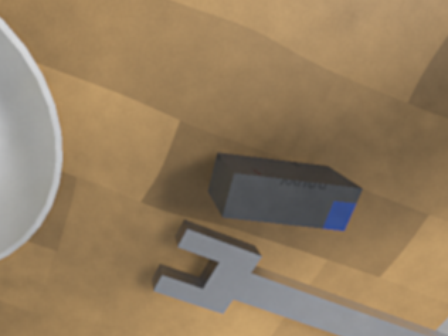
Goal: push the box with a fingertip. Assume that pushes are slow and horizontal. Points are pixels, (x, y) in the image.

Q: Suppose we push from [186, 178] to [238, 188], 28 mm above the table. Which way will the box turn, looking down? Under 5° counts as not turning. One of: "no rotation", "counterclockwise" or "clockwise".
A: no rotation
